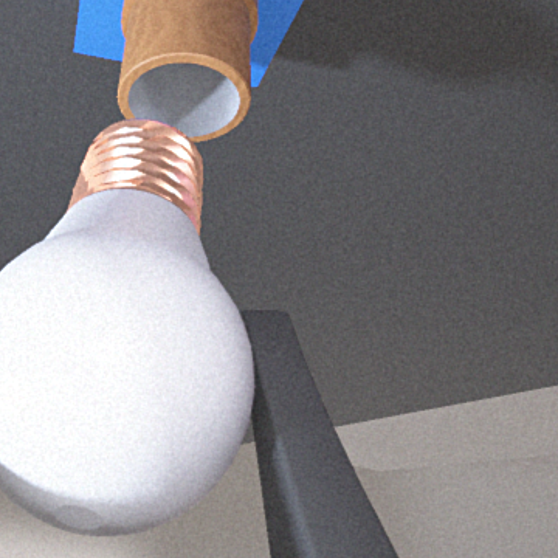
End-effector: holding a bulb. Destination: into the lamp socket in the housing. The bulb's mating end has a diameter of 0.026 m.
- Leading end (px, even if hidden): [143, 166]
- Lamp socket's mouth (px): [182, 102]
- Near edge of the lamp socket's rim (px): [187, 62]
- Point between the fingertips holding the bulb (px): [105, 318]
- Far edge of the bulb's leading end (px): [140, 208]
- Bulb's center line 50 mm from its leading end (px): [109, 352]
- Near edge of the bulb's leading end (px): [147, 119]
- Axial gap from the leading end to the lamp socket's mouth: 22.7 mm
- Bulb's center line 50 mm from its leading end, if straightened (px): [118, 402]
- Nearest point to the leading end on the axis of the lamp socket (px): [177, 180]
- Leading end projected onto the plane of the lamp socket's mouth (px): [152, 89]
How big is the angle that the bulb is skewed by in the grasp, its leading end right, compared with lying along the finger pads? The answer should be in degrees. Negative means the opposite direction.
8.9
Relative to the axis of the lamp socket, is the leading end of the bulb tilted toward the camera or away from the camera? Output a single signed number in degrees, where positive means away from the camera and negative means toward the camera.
20.5
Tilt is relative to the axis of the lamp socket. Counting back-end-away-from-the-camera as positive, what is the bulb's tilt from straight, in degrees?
-20.5 degrees
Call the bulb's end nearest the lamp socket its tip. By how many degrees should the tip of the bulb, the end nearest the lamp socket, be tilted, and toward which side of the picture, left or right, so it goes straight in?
1.7° to the left
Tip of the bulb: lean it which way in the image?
Left
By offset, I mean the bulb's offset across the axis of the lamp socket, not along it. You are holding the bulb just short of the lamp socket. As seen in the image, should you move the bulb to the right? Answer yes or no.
Yes
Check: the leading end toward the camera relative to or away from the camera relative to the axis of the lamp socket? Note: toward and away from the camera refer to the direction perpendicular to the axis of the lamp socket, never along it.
Toward
